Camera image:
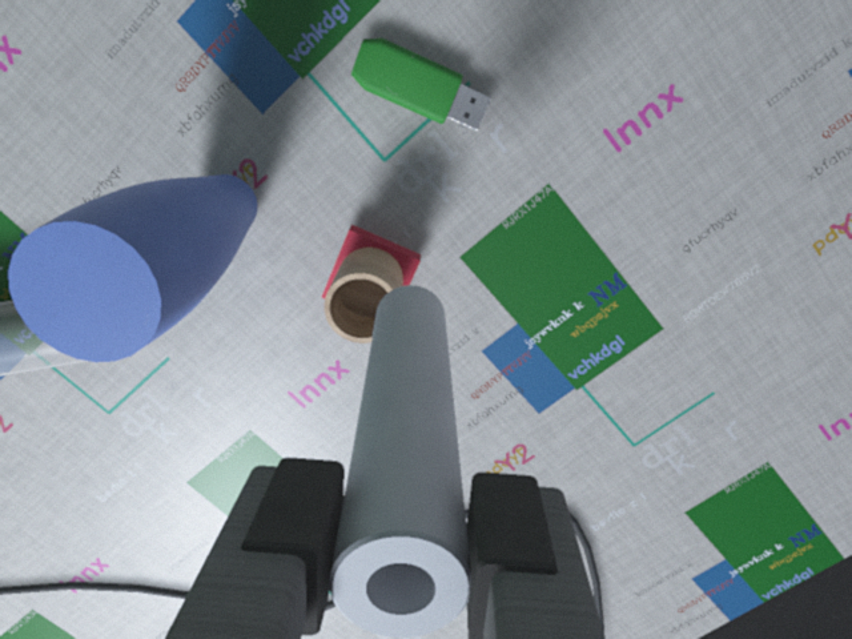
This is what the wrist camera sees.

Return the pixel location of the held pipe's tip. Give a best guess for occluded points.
[410, 317]

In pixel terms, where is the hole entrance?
[361, 309]

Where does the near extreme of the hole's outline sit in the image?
[366, 279]

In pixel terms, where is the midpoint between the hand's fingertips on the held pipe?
[406, 505]

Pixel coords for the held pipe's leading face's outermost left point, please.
[376, 311]

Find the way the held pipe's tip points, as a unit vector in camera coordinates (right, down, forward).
[-0.01, -0.39, 0.92]

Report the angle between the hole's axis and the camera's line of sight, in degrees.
22°

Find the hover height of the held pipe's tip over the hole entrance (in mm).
23.7 mm

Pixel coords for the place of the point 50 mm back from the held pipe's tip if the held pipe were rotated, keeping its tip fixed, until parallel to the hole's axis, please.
[403, 403]

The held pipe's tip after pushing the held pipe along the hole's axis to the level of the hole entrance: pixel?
[412, 291]

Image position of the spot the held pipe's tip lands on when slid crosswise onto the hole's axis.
[353, 337]

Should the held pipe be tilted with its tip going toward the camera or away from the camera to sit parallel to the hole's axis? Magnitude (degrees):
Away, 1°

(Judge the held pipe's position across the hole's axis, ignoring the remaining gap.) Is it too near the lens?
Yes

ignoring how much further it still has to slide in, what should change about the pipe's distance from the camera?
make it farther

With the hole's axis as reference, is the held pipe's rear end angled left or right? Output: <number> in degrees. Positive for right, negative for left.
1

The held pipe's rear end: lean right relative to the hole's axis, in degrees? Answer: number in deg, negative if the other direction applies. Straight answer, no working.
1

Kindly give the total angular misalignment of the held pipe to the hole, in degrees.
1°
